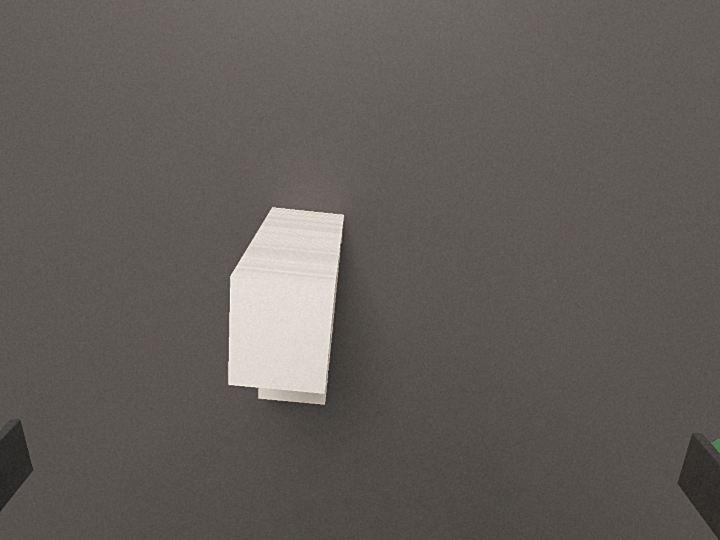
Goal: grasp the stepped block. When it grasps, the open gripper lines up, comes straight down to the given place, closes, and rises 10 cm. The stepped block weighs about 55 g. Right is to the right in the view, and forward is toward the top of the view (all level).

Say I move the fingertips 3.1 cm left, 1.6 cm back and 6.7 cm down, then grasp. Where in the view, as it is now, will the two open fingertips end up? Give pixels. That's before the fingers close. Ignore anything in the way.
(65, 335) and (437, 343)

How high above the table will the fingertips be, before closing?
4.3 cm

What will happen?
It's held firmly, and lifts cleanly.

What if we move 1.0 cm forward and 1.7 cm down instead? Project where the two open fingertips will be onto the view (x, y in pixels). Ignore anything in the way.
(68, 341) and (645, 353)
